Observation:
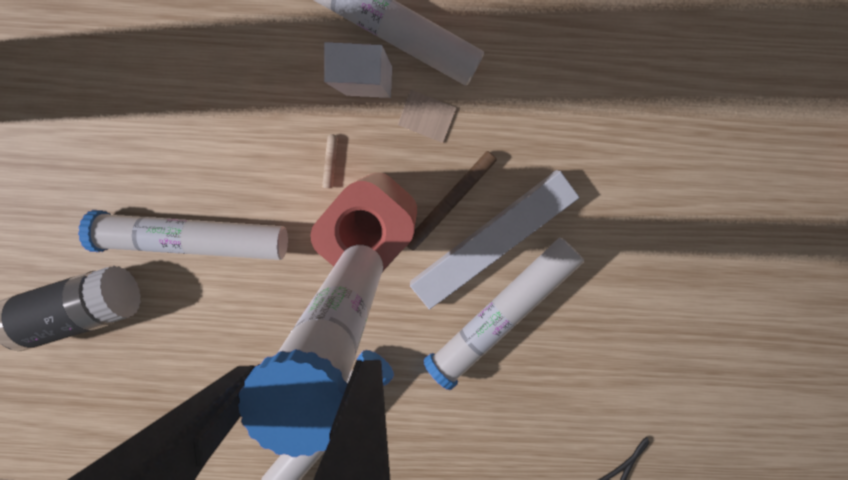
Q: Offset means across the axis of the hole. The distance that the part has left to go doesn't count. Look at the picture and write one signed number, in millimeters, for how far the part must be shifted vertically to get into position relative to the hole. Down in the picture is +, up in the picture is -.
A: -16.2 mm
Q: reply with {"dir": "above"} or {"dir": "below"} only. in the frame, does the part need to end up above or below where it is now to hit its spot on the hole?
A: {"dir": "above"}
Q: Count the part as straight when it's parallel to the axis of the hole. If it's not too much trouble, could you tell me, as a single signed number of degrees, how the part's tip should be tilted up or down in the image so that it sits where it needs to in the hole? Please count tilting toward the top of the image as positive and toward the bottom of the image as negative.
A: -3°
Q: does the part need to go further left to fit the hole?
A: yes
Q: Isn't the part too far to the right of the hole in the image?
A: Yes
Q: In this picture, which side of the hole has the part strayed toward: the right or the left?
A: It has strayed toward the right.
